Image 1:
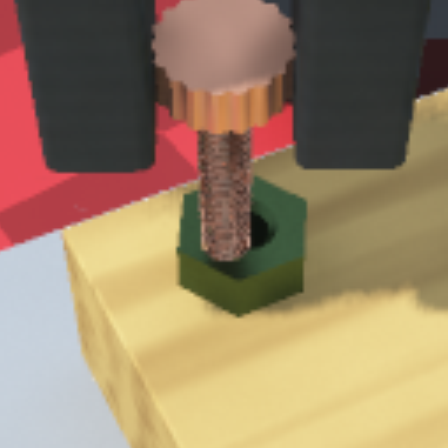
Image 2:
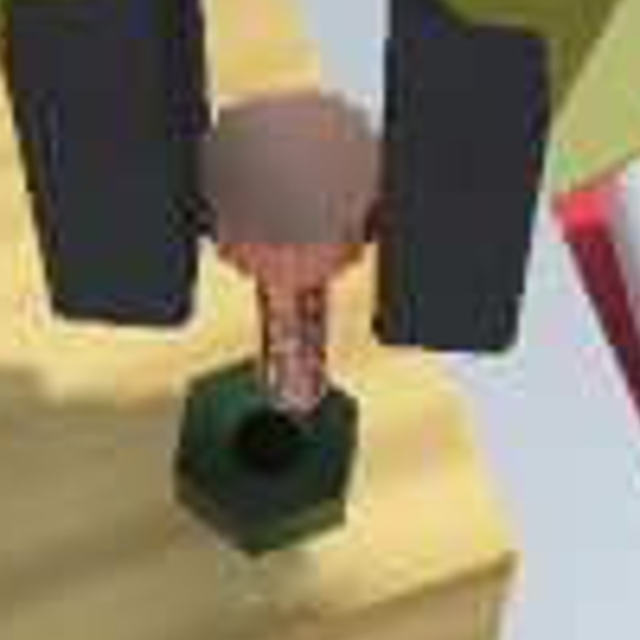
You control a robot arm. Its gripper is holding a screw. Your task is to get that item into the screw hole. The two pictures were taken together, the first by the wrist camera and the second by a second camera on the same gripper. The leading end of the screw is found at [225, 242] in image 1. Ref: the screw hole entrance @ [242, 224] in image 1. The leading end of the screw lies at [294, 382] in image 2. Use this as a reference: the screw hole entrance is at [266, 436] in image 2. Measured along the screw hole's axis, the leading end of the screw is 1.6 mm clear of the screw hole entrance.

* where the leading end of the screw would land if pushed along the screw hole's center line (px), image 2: [294, 391]
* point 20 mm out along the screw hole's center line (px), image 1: [242, 77]
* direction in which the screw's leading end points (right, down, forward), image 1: [0.00, 0.57, 0.82]

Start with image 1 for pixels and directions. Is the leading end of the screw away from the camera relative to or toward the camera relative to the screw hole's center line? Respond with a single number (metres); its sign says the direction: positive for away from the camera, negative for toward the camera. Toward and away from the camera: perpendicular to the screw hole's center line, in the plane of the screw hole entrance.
-0.0037

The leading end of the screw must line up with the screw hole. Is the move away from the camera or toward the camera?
away

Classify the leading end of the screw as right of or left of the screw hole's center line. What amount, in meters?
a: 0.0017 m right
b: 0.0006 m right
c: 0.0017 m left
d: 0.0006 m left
c

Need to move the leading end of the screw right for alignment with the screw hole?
yes
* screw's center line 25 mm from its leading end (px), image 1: [223, 61]
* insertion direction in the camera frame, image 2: [0.00, 0.21, 0.98]

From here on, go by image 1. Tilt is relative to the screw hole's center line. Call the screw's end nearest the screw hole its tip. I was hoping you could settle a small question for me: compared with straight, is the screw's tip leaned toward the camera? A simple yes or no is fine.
No

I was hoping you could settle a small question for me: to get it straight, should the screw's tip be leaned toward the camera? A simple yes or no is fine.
Yes
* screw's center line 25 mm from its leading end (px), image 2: [291, 185]
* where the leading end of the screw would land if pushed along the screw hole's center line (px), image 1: [226, 253]

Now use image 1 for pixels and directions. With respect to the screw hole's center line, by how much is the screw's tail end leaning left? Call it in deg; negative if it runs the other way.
0
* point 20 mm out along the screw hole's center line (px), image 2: [260, 306]
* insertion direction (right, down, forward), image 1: [0.01, 0.61, 0.79]

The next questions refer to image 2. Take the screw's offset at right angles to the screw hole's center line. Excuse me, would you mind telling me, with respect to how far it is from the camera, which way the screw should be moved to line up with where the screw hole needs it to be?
Nearer the camera

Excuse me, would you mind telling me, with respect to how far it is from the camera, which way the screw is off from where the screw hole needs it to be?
Too far from the camera

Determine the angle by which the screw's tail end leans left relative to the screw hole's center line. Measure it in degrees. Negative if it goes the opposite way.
0

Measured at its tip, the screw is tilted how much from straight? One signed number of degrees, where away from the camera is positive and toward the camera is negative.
-3°

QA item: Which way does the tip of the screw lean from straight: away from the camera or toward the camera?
The tip leans 3° toward the camera.
